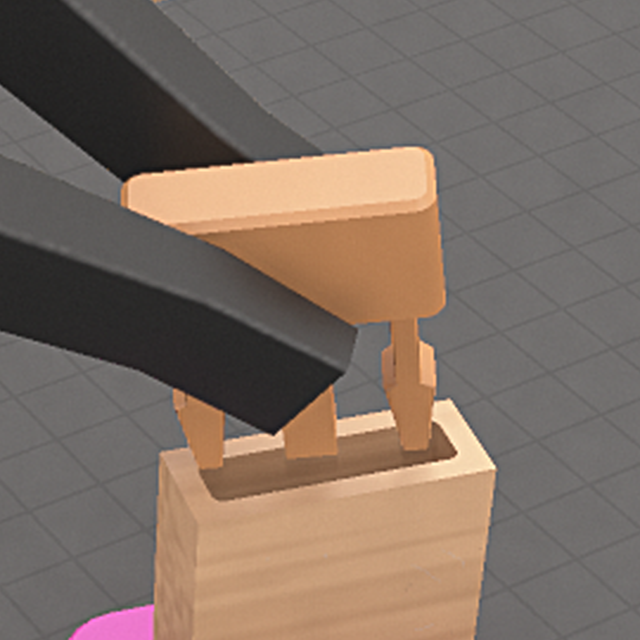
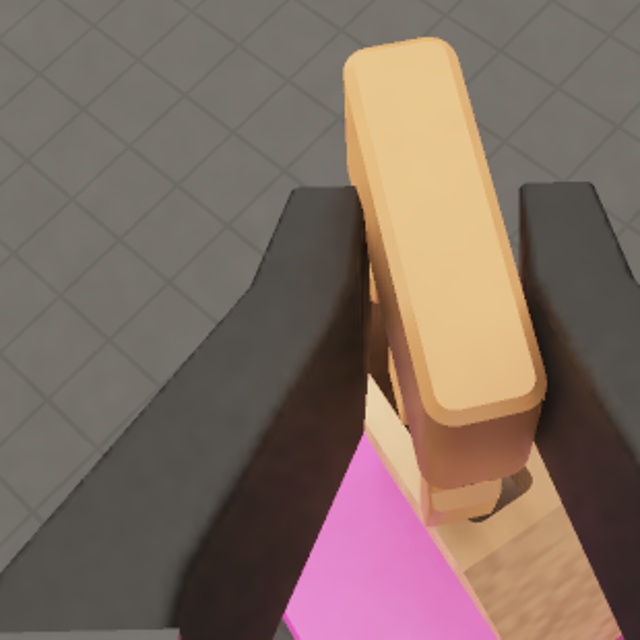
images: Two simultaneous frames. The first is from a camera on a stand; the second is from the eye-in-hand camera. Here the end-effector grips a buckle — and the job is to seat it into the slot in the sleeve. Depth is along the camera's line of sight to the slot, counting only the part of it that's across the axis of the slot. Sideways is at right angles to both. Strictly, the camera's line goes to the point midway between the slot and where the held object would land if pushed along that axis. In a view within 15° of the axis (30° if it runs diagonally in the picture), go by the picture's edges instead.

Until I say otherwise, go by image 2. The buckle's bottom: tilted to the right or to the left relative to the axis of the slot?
Left
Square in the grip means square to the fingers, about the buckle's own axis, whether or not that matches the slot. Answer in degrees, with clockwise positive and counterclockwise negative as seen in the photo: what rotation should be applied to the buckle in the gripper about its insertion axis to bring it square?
+12.6°
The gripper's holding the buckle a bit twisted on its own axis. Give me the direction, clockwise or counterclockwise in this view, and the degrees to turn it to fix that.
Clockwise, 12.6°
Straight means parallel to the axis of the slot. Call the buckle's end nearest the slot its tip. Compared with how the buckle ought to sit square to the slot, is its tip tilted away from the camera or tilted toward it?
Away from the camera
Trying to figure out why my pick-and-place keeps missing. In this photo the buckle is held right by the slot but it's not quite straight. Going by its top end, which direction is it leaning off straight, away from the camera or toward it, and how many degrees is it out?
Toward the camera, 11.5°
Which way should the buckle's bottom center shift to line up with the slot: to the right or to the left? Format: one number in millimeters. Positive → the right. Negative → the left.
-0.2
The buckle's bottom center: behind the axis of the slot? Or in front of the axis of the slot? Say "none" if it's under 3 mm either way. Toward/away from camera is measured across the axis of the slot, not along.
none
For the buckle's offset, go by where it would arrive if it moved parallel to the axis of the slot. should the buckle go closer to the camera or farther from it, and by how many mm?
farther from the camera, 2.4 mm
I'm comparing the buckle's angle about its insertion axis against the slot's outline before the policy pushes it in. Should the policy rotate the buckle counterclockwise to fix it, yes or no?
Yes.
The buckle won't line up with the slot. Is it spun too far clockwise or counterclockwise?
It's spun 18.7° too far clockwise.
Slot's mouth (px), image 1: [327, 460]
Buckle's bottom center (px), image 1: [311, 436]
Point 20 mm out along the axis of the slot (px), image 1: [338, 332]
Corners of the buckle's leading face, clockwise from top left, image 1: [196, 424], [425, 403], [429, 448], [197, 469]
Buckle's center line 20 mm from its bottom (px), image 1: [296, 330]
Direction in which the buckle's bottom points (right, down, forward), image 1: [0.17, 0.62, 0.77]
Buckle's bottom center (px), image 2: [428, 391]
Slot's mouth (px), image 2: [426, 392]
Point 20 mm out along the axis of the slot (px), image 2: [384, 307]
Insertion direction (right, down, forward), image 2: [0.19, 0.55, 0.81]
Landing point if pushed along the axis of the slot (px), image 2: [437, 408]
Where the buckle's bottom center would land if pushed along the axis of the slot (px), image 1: [309, 463]
